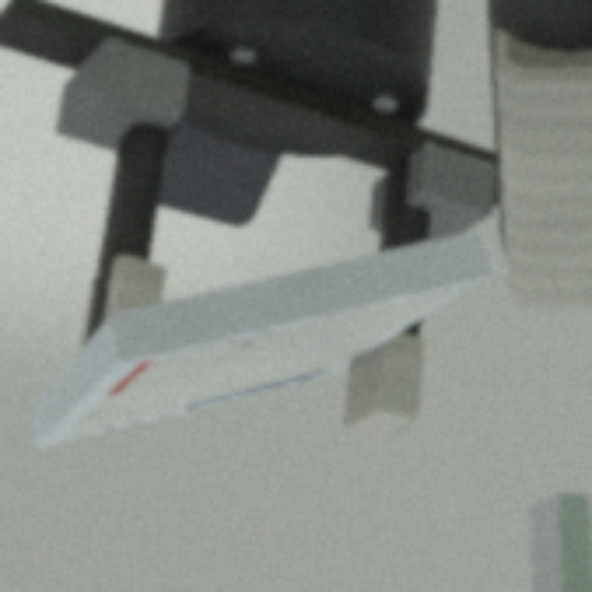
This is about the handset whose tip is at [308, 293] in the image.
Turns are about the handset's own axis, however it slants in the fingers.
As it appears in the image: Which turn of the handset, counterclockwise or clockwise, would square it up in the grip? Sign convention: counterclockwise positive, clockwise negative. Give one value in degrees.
-25.7

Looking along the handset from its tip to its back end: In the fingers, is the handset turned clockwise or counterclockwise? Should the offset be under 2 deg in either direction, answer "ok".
Counterclockwise

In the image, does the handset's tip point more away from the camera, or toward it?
Toward
